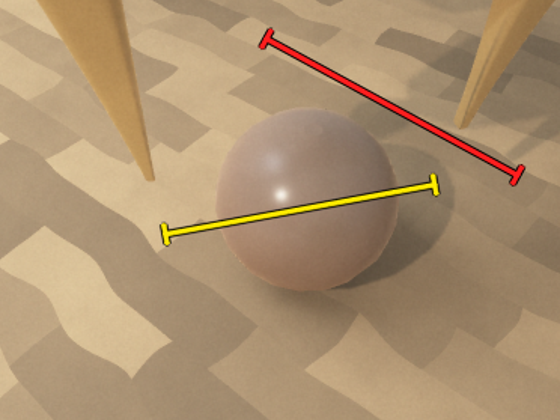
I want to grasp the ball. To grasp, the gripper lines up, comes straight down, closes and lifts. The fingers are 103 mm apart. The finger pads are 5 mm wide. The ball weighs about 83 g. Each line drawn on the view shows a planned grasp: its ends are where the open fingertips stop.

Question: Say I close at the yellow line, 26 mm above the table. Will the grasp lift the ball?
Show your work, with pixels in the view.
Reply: Open fingertips: (165, 234) and (434, 184)
Way in: clear.
The fingers overlap it by 38 mm from their tips.
Width at the pads: 64 mm
Once gripped, the pads press on it head-on.
Weight: about 83 g
Center of mass: (305, 199), 1 mm horizontally from the middle of where it's gripped
The pads can hold that.
Answer: Yes
